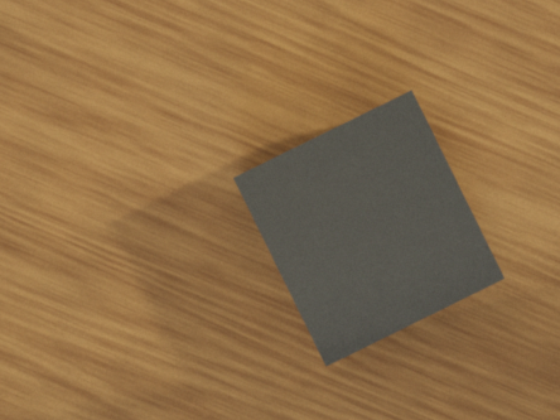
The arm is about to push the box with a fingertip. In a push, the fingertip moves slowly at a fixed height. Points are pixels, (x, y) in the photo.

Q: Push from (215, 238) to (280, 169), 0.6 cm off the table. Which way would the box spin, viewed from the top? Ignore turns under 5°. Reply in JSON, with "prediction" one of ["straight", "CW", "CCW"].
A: {"prediction": "CW"}
